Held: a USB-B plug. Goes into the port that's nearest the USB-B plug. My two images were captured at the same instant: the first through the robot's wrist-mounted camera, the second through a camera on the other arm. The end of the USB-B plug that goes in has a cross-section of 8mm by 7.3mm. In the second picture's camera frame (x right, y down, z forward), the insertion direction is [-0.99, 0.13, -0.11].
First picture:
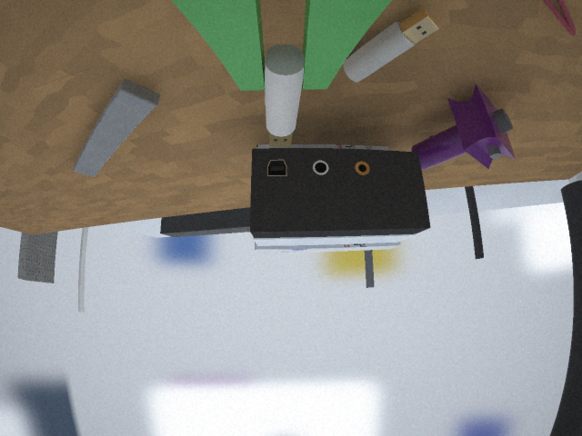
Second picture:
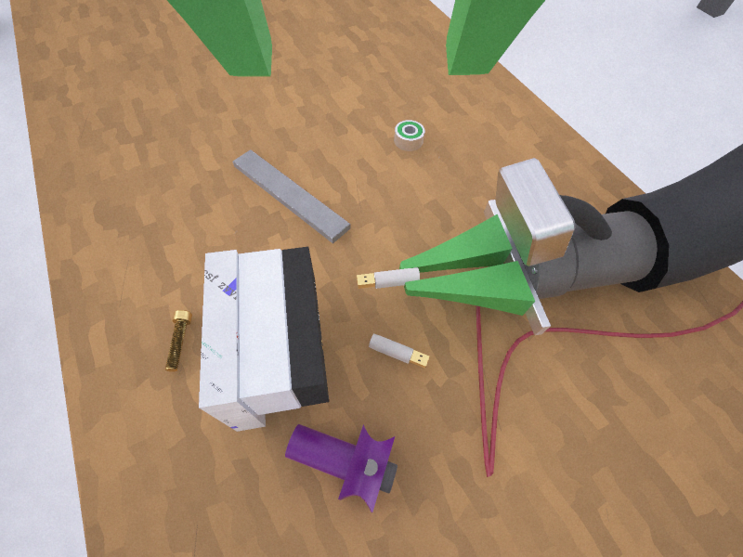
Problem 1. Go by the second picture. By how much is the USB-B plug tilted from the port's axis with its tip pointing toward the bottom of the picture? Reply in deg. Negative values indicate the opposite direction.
-1

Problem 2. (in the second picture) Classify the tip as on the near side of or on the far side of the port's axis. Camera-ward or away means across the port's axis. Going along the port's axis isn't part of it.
near side

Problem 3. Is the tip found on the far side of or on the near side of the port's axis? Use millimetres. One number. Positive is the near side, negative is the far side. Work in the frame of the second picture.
1.5

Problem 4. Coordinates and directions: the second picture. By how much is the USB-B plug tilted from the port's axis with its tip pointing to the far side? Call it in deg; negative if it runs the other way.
3

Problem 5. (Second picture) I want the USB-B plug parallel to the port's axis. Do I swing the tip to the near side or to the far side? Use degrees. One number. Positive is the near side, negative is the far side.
3

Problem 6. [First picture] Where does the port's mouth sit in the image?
(277, 167)

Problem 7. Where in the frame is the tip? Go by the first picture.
(279, 138)

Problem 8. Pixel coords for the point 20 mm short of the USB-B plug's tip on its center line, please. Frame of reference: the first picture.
(281, 109)

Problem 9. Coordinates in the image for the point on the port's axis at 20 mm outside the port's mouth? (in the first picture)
(276, 148)

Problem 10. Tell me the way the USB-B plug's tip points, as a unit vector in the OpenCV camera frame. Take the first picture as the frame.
[-0.06, 0.21, 0.98]

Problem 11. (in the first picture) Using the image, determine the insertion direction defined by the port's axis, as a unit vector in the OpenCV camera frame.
[-0.03, 0.24, 0.97]

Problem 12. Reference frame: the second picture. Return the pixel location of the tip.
(357, 282)

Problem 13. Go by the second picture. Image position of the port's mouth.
(315, 286)

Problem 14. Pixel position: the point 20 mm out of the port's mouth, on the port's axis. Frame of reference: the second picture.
(344, 283)

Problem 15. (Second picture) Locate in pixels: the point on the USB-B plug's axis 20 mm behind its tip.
(386, 279)

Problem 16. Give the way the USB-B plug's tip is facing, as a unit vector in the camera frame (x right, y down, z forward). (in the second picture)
[-0.99, 0.12, -0.06]

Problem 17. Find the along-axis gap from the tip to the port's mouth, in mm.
29.0

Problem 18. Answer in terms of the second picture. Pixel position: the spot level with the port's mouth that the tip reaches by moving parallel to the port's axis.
(315, 288)

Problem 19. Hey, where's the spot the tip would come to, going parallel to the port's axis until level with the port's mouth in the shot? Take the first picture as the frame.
(280, 169)

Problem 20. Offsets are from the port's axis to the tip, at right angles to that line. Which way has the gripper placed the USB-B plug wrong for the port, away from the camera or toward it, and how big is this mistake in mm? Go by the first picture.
Toward the camera, 0.8 mm.

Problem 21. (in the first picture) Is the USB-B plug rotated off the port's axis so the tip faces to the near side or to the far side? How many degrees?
2° to the far side
